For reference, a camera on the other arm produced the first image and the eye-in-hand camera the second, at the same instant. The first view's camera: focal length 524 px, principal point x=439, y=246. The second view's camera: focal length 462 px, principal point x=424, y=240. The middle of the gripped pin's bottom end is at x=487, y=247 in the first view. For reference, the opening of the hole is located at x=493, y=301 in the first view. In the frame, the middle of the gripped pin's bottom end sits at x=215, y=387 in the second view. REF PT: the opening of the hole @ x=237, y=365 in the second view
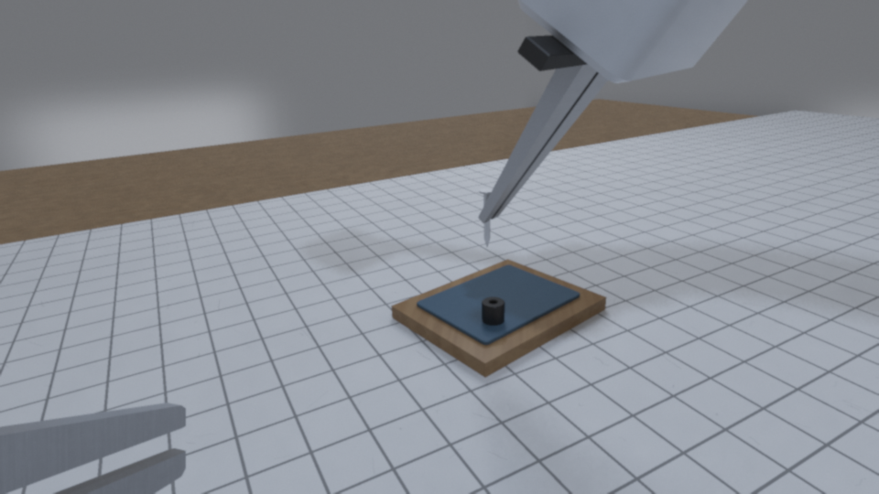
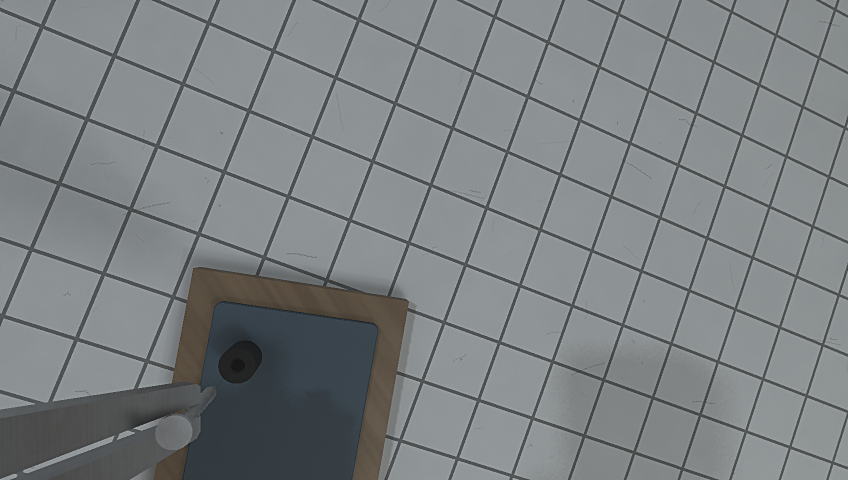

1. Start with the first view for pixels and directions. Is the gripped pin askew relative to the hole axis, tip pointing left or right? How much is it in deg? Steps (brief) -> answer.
Tip at x=487, y=247
20 mm back along its center line: x=486, y=209
If it were straight, that would be at x=486, y=209
The difference has a component of 0.0 px right
At about 2.06 px/mm, that's 0.0 / 2.06 = 0.0 mm
Its back end leans asin(0.0 / 20) = 0° that way
So: 0°
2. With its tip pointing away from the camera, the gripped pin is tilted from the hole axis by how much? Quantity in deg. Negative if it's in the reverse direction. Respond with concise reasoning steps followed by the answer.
If it were straight, the gripped pin would be seen about 68° from end-on
It's seen about 68° from end-on
Its back end leans 68 - 68 = 0°
So: 0
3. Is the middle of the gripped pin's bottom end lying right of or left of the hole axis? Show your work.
Tip at x=487, y=247, hole at x=493, y=301
Gap along the axis ≈ 31.7 mm
Pushed straight in, it lands at x=487, y=302
Its miss has a component of 5.7 px left
Scale that way ≈ 1.91 px/mm
Offset = 5.7 / 1.91 = 3.0 mm
So: Left
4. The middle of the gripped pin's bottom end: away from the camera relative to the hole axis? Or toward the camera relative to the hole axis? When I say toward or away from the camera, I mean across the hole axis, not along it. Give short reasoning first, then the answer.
The first view: tip at x=487, y=247, hole at x=493, y=301
The second view: tip at x=215, y=387, hole at x=237, y=365
Let g be the gap along the axis, d the offset away from the first view's camera, and s the offset to the right in the first view
s ≈ -3.0 mm
In the first view it looks 27.3 mm out along the axis: 0.88 g + 0.47 d = 27.3
In the second view it looks -0.6 mm across the axis (right is positive): 0.97 d - 0.23 s = -0.6
Solving: g = 31.7 mm, d = -1.3 mm
So: Toward
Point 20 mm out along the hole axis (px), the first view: x=493, y=267
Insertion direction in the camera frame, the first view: [0.04, 0.93, 0.37]
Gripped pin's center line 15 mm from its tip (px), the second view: x=197, y=407
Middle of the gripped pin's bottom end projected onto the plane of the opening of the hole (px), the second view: x=242, y=357
